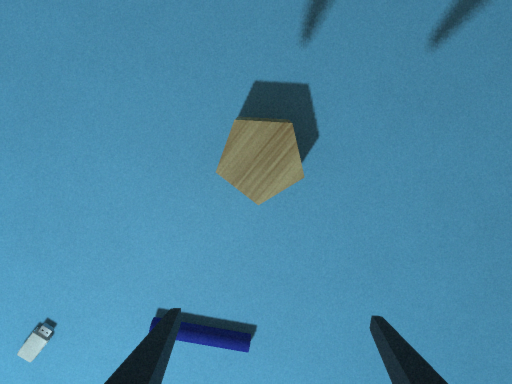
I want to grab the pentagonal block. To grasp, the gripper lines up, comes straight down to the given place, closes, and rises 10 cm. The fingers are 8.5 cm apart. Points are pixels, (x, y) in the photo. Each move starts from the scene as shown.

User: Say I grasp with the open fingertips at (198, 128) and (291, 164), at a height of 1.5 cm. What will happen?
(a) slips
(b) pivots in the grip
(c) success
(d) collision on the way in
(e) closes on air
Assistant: d

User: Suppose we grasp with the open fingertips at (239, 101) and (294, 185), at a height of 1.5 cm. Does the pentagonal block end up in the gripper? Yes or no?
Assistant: Yes

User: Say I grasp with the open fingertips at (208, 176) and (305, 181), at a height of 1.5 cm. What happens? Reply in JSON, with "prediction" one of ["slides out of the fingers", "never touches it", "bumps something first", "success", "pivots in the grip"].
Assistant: {"prediction": "slides out of the fingers"}

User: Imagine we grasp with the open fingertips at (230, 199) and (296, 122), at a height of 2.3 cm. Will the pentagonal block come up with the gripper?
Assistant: Yes.

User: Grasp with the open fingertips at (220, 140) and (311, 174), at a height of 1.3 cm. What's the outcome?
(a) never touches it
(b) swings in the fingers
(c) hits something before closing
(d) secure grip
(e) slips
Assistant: d

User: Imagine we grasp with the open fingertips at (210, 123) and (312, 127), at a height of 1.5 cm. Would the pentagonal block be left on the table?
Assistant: No.
